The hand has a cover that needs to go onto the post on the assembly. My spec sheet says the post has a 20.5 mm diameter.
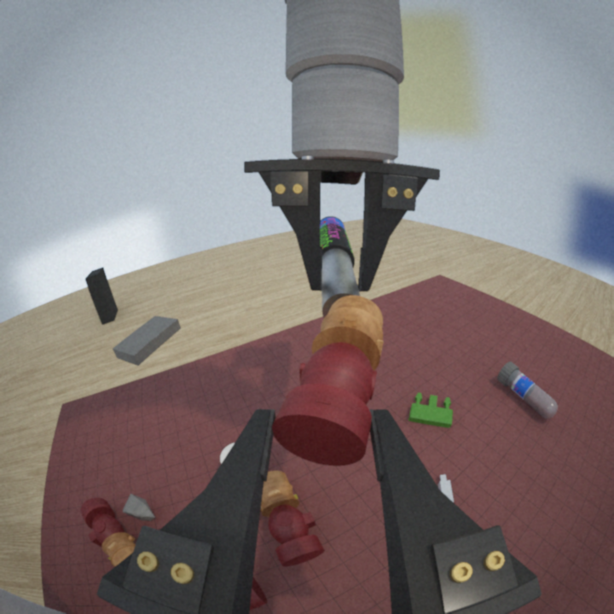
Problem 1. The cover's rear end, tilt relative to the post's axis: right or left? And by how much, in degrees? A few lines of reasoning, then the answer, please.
Leading end at [355, 319]
50 mm back along its center line: [331, 401]
If it were straight, that would be at [370, 405]
The difference has a component of 38.6 px left
At about 2.98 px/mm, that's 38.6 / 2.98 = 13.0 mm
Its rear end leans asin(13.0 / 50) = 15° that way, so its leading end points right
So: 15° left
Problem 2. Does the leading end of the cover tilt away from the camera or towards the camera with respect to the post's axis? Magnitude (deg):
4° away
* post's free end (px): [342, 311]
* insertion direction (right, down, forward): [0.02, -0.55, 0.83]
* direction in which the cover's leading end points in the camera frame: [0.29, -0.52, 0.80]
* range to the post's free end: 13.5 cm
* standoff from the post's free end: 6.9 mm
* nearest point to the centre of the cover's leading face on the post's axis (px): [343, 319]
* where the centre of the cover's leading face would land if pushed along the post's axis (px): [354, 311]
